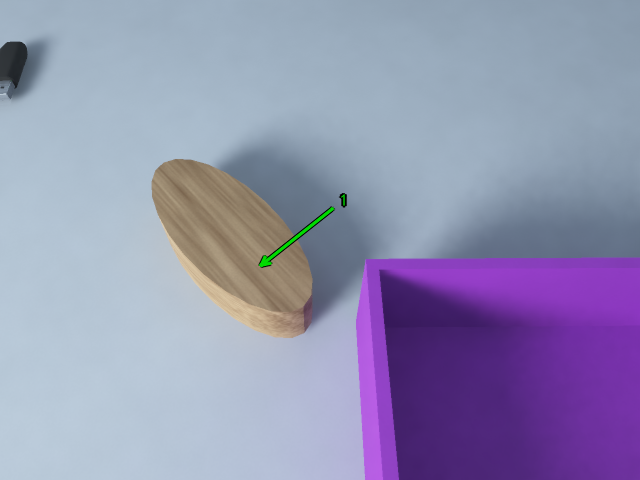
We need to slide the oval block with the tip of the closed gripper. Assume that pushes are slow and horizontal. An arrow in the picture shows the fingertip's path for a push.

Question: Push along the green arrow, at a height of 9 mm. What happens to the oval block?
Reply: It slides, and turns clockwise by about 30° (seen from above).
